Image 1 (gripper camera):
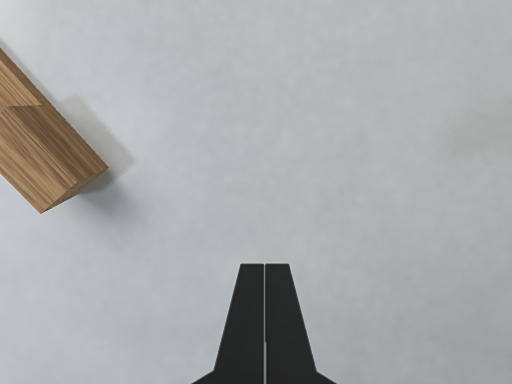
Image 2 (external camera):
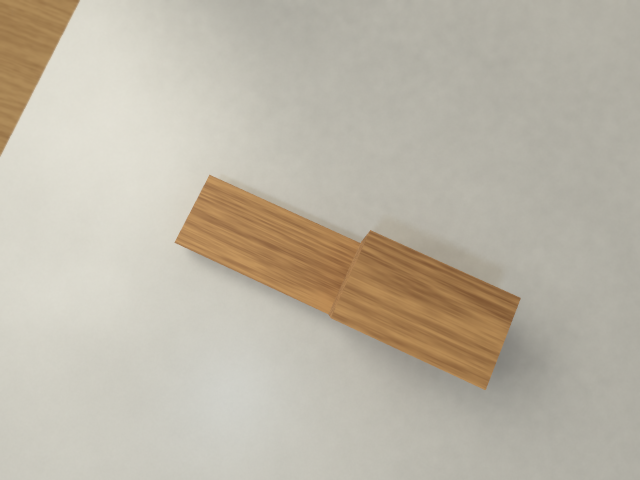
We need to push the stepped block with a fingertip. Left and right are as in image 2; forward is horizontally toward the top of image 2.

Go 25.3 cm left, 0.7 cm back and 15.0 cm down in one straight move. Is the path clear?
Yes
